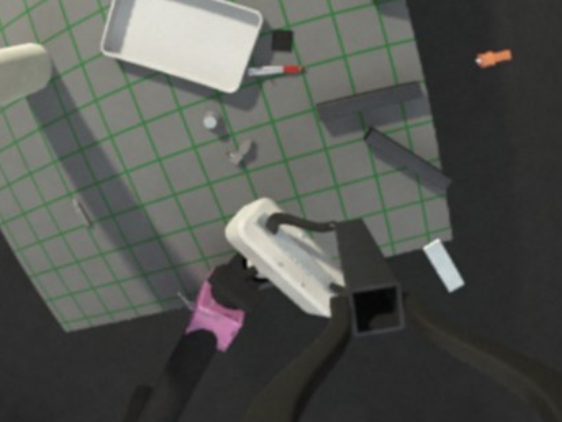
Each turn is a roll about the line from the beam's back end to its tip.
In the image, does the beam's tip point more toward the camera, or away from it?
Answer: Away
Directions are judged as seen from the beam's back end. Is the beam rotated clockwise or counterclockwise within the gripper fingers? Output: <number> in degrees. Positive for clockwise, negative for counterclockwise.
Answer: -7.0
